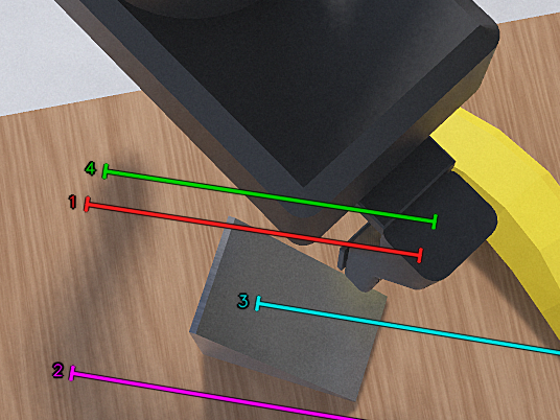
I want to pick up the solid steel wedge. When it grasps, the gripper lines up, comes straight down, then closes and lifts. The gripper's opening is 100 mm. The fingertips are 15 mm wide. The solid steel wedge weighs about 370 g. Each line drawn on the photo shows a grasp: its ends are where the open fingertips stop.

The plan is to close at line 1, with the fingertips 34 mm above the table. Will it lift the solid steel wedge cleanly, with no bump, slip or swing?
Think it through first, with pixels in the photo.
Open fingertips: (87, 204) and (419, 255)
Way in: clear.
The fingers overlap it by 14 mm from their tips.
Width at the pads: 16 mm
Once gripped, the pads press on it about 25° from head-on.
Weight: about 370 g
Center of mass: (271, 310), 20 mm horizontally from the middle of where it's gripped
That's more twist than the pads can resist.
Answer: No.
